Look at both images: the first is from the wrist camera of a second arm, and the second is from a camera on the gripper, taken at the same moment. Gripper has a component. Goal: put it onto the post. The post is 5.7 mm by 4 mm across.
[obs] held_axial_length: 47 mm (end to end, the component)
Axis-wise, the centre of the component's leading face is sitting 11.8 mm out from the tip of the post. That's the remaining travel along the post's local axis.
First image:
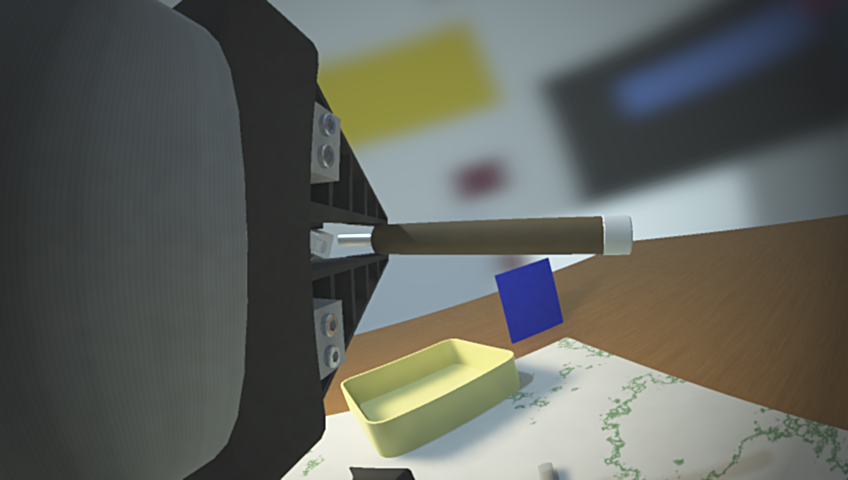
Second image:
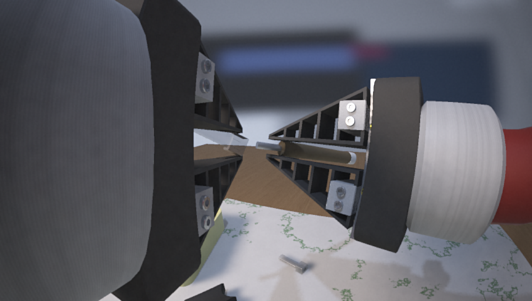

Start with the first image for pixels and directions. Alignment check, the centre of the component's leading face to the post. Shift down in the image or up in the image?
up
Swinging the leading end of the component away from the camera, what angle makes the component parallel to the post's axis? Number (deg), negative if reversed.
0
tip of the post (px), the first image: x=340, y=240
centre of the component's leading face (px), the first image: x=323, y=247
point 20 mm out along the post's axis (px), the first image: x=313, y=240
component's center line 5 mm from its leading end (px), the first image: x=317, y=244
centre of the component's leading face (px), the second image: x=242, y=147
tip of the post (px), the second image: x=256, y=144
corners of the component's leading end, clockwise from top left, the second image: x=243, y=139, x=249, y=139, x=242, y=156, x=236, y=155
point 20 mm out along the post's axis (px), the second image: x=233, y=141
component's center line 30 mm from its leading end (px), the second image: x=208, y=130
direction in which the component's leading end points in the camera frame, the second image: [0.79, 0.40, 0.47]
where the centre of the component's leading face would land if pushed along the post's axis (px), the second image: x=256, y=149
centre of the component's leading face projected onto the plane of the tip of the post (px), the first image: x=340, y=247
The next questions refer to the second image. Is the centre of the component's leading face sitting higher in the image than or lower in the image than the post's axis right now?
lower
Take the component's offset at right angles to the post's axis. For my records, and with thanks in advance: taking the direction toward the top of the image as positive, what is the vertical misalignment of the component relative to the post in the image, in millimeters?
-3.5 mm
